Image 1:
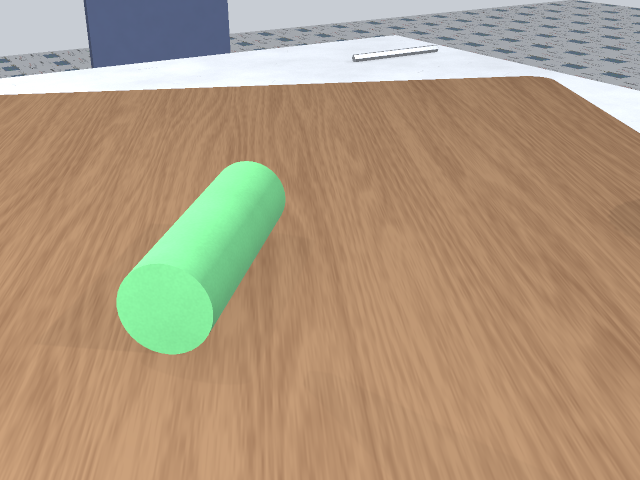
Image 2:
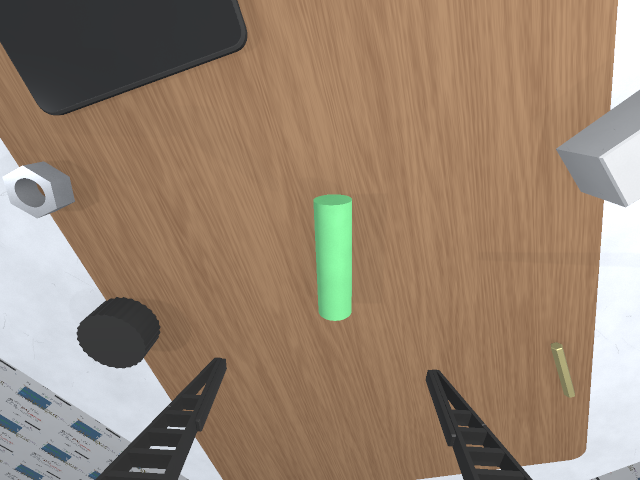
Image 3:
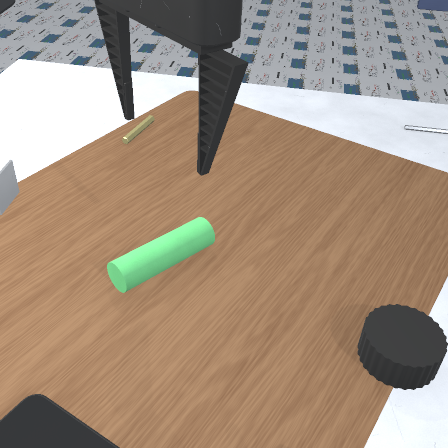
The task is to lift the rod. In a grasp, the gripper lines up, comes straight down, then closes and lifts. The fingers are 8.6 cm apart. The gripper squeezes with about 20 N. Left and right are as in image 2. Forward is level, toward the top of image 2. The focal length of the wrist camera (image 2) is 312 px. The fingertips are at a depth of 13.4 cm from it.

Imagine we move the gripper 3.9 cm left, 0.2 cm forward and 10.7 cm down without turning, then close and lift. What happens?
A finger hits the rod on the way in.
